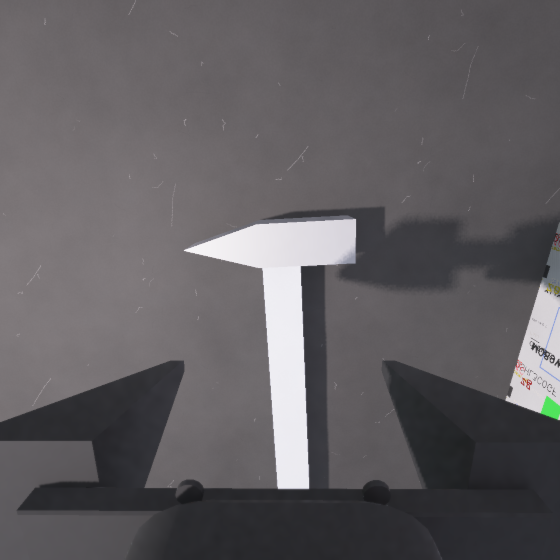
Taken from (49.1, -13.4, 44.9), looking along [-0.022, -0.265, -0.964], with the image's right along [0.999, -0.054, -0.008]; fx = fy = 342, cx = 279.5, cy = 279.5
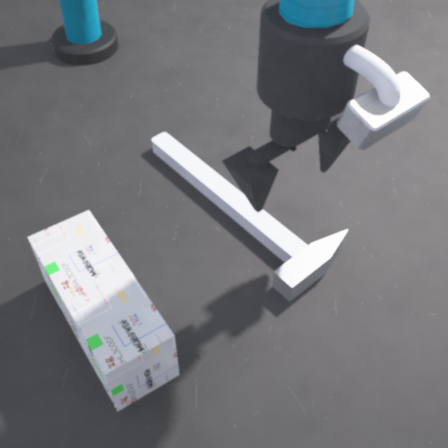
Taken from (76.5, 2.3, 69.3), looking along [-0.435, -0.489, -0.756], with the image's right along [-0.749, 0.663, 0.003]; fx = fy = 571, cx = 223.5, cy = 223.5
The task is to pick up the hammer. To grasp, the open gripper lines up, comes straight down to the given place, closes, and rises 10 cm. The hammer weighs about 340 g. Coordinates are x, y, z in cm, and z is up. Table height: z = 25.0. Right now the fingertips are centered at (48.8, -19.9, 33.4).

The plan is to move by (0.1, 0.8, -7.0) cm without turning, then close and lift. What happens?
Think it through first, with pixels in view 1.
Open fingertips: (218, 290) and (348, 290)
Their height above the table: 1.4 cm
Way in: clear.
The fingers overlap it by 0.3 cm from their tips.
Width at the pads: 2.0 cm
Once gripped, the pads press on it head-on.
Weight: about 340 g
Center of mass: (286, 272), 0.9 cm horizontally from the middle of where it's gripped
The pads can hold that.
Answer: It's held firmly, and lifts cleanly.
